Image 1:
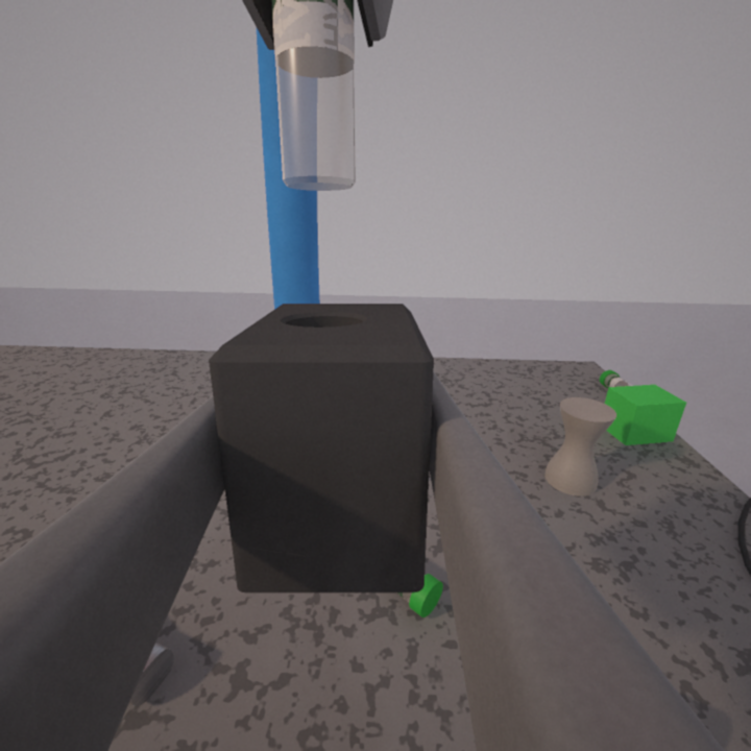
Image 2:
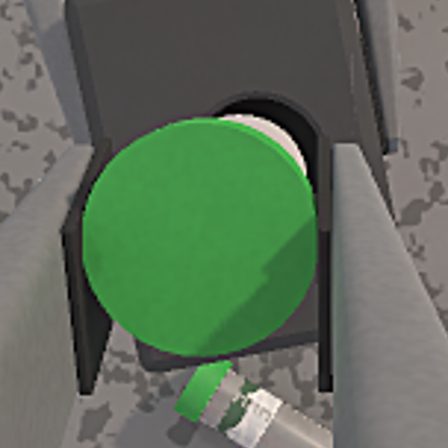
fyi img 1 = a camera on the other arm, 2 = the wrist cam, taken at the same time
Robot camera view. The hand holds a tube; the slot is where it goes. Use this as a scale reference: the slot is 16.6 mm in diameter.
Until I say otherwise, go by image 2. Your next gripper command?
It's lined up and straight, so slide it straight in.
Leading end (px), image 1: (320, 186)
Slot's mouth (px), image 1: (324, 318)
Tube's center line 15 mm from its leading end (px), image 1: (316, 97)
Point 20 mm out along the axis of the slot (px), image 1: (320, 218)
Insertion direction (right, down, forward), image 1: [0.00, 0.95, 0.30]
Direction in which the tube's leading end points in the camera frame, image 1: [0.00, 0.95, 0.30]
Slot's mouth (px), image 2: (257, 163)
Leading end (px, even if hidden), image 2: (240, 180)
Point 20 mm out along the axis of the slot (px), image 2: (247, 179)
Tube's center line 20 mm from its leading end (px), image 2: (225, 203)
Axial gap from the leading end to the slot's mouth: 26 mm
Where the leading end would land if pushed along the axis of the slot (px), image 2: (255, 160)
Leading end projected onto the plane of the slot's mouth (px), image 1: (324, 319)

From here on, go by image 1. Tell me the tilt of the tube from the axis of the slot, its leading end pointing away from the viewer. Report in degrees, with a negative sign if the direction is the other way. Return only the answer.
0

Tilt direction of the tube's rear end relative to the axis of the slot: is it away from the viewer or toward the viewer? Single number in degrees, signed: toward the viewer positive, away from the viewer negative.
0
